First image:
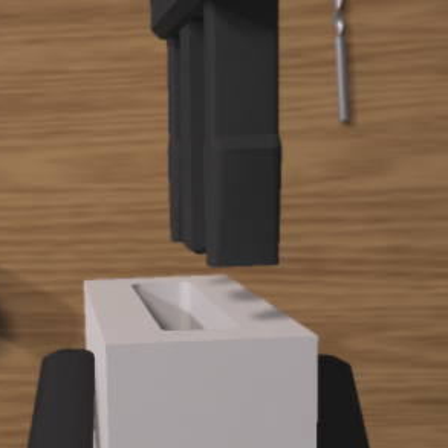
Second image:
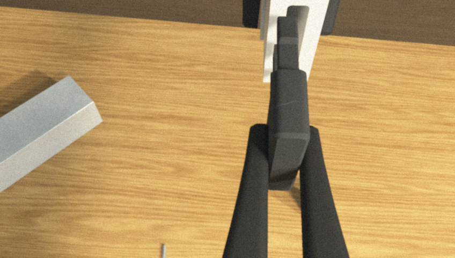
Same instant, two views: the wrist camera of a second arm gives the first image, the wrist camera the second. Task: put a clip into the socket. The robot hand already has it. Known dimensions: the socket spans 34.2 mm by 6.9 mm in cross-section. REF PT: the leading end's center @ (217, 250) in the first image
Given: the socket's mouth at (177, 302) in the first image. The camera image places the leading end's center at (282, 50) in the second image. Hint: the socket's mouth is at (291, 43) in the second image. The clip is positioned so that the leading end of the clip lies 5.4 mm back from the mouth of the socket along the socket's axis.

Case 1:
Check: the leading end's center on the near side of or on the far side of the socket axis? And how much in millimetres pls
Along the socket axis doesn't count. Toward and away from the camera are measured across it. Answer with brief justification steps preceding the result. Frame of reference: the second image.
The second image: leading end at (282, 50), socket at (291, 43)
The first image: leading end at (217, 250), socket at (177, 302)
Let g be the gap along the axis, d the offset away from the second image's camera, and s the offset to the right in the second image
s ≈ -3.3 mm
In the second image it looks 1.8 mm out along the axis: 0.74 g + 0.67 d + 0.01 s = 1.8
In the first image it looks 5.0 mm out along the axis: 0.99 g + 0.14 d - 0.04 s = 5.0
Solving: g = 5.4 mm, d = -3.2 mm
Final answer: Near side, 3.2 mm
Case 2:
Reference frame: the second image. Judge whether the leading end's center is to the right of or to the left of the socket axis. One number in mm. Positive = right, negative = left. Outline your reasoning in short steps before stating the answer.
Leading end at (282, 50), socket at (291, 43)
Gap along the axis ≈ 5.4 mm
Pushed straight in, it lands at (282, 37)
Its miss has a component of 9.7 px left
Scale that way ≈ 2.97 px/mm
Offset = 9.7 / 2.97 = 3.3 mm
Final answer: -3.3
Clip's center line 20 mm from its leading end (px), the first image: (215, 39)
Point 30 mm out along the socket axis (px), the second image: (294, 118)
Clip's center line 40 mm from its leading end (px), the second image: (284, 160)
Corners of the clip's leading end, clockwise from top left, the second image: (277, 16), (297, 16), (286, 77), (270, 77)
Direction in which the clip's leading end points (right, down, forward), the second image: [0.06, -0.87, 0.49]
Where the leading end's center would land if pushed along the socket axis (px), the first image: (217, 305)
